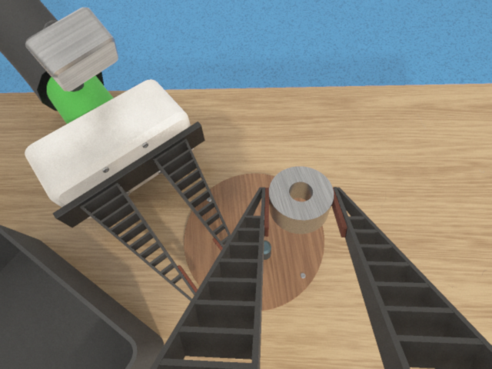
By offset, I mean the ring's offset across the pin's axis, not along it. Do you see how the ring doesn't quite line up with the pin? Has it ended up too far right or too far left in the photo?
It's ended up too far right.
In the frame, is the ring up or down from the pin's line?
It's up from the line in the frame.
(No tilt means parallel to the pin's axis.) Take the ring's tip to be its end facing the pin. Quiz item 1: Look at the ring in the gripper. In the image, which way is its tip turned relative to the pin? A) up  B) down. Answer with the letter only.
B
